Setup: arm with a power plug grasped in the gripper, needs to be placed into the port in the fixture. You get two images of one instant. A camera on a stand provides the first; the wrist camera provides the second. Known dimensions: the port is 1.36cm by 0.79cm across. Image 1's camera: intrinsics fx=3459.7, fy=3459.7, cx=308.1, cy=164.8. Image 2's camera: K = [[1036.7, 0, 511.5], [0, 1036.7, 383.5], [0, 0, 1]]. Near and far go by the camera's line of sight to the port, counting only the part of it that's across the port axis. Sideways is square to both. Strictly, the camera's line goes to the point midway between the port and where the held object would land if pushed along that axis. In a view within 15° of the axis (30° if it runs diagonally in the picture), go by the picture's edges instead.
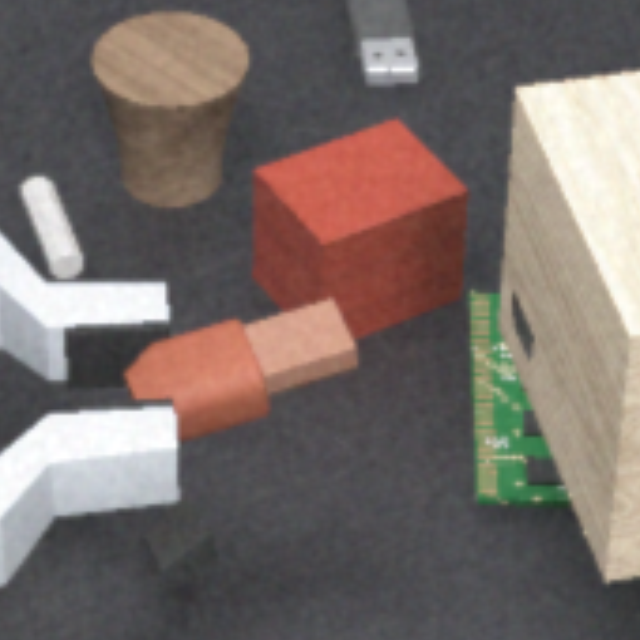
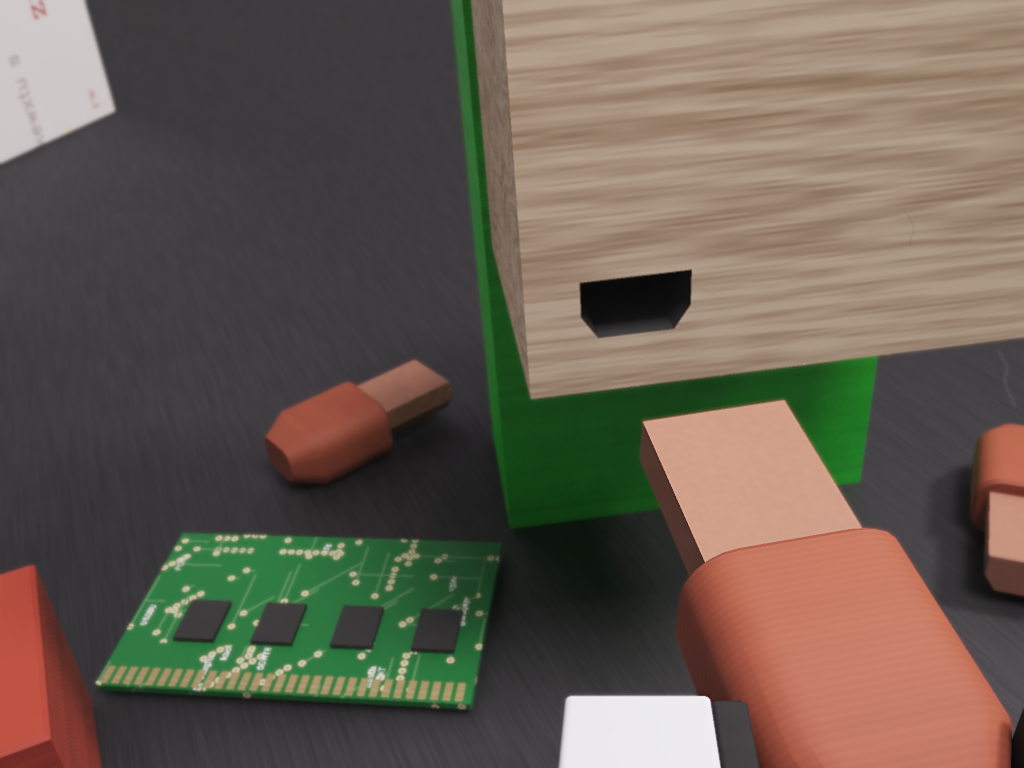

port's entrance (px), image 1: (522, 327)
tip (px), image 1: (346, 337)
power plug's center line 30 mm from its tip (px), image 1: (188, 386)
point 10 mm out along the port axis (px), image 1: (469, 335)
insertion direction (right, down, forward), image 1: [0.97, -0.13, 0.19]
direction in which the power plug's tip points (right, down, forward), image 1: [0.95, -0.28, 0.15]
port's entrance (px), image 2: (636, 305)
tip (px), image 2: (708, 439)
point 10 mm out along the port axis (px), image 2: (655, 346)
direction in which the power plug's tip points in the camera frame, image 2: [-0.20, -0.64, 0.75]
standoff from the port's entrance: 33 mm
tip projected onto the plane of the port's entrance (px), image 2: (631, 281)
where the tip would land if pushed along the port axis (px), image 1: (522, 312)
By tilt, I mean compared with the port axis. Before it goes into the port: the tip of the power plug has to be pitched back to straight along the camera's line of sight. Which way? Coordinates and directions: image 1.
Away from the lens
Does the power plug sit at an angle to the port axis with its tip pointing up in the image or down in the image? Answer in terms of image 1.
up
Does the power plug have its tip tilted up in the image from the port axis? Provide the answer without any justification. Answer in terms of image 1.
yes
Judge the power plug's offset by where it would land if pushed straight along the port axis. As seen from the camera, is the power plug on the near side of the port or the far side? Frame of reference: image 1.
near
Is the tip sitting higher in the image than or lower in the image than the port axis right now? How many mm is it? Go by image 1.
higher, 3 mm
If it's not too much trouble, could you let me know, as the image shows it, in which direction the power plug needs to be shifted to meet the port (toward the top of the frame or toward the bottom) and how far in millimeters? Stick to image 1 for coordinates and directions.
Toward the bottom of the frame, 3 mm
